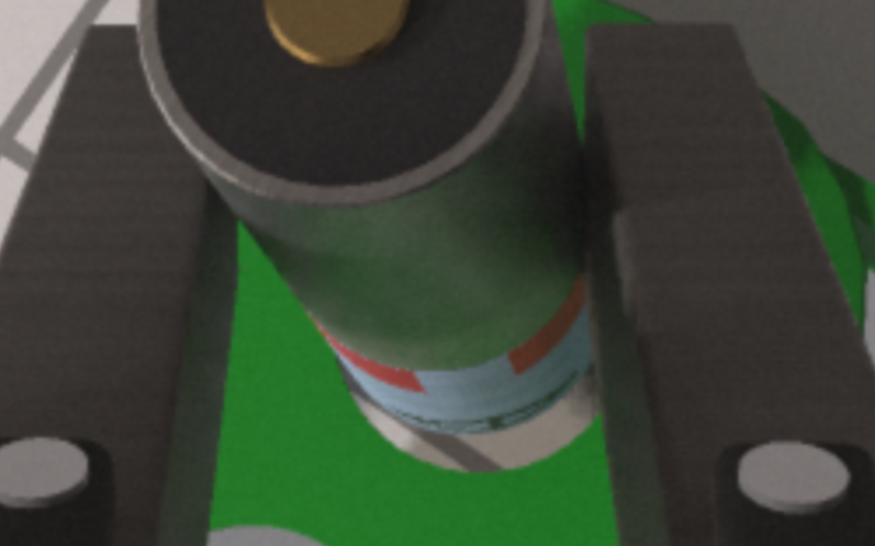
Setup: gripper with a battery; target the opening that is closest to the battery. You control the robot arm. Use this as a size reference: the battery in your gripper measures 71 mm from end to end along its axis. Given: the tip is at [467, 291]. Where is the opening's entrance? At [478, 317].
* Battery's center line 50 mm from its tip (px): [386, 109]
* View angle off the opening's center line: 10 degrees
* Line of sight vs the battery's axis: 13 degrees
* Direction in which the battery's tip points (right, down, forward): [0.16, 0.41, 0.90]
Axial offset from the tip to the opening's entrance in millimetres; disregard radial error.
Can't tell exactly from nearly end-on: probably 0 to 15 mm. A look from the side would settle it.
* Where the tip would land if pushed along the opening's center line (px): [477, 308]
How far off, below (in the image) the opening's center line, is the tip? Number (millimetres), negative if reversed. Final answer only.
-0.7
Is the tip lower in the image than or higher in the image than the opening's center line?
Higher
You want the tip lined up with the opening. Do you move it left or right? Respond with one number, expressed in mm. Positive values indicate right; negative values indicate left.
0.0
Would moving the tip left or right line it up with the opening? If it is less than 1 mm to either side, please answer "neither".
neither
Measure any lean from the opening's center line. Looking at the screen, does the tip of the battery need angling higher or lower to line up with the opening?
Higher
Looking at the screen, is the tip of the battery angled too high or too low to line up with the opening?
Too low
